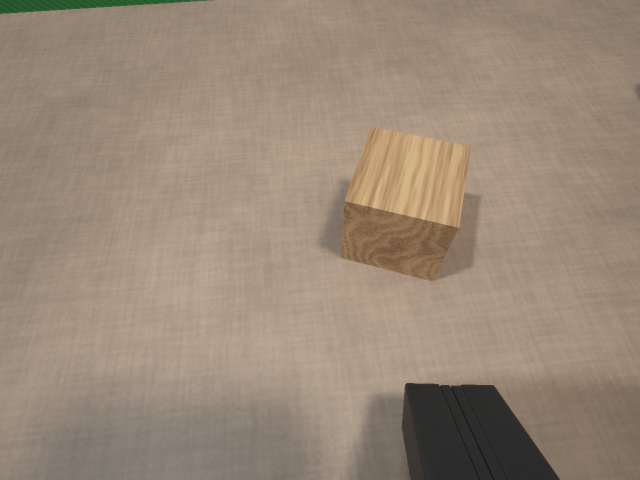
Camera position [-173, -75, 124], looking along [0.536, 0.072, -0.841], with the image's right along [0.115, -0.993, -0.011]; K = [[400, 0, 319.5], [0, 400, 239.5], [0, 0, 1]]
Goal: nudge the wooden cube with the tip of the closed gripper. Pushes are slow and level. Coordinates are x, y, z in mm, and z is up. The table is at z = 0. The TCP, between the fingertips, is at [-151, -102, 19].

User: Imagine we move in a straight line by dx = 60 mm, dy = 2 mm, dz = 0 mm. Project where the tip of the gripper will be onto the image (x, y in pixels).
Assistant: [431, 210]

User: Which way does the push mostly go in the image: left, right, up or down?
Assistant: up

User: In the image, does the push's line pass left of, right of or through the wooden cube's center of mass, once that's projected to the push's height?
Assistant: Right of it

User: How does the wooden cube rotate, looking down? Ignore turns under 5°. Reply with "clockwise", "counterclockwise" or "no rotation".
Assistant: counterclockwise
